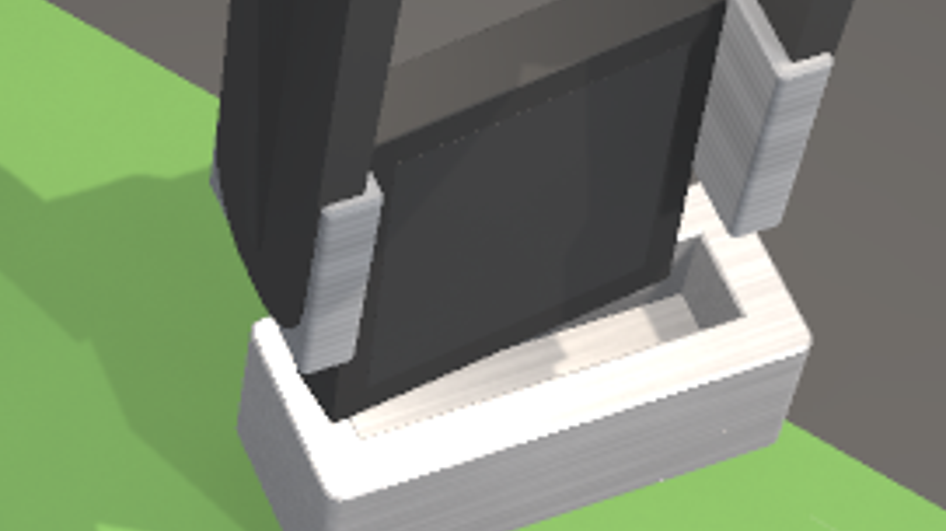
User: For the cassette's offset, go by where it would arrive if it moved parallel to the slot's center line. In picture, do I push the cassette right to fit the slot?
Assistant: Yes
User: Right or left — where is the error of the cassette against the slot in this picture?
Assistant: Left
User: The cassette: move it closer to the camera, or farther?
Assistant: Farther
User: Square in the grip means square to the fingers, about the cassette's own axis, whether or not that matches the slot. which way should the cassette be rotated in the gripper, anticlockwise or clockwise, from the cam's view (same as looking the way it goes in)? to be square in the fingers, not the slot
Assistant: clockwise
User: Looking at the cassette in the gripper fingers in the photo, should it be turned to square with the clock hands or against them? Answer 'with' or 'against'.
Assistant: with
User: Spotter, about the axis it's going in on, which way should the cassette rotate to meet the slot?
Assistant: Clockwise
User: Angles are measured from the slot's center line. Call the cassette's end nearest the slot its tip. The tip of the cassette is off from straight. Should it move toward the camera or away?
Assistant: away
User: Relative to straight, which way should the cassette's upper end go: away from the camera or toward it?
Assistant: Its upper end should go toward the camera.
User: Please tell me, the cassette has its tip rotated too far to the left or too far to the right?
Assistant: Too far to the right.
